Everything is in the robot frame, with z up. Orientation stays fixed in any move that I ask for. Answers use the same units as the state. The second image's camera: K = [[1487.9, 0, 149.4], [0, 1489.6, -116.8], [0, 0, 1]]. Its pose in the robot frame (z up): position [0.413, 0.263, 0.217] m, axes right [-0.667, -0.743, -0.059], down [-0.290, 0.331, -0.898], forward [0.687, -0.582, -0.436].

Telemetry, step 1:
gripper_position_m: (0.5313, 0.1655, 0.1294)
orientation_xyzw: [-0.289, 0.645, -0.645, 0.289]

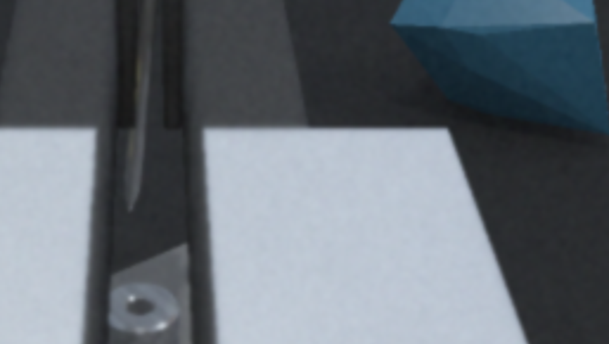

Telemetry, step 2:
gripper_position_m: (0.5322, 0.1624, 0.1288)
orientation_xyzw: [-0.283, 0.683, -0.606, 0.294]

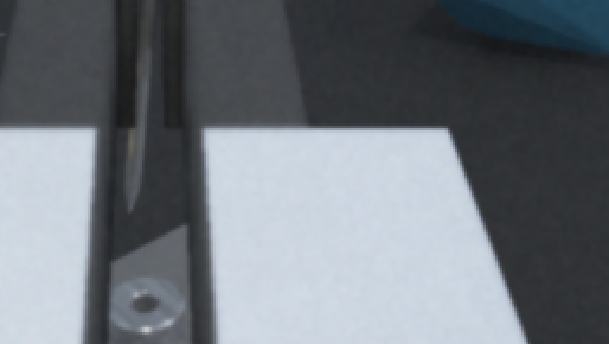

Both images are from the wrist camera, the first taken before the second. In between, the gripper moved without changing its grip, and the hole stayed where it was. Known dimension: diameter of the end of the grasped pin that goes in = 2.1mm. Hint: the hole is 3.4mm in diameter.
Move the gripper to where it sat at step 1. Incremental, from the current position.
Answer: (-0.0009, 0.0031, 0.0006)
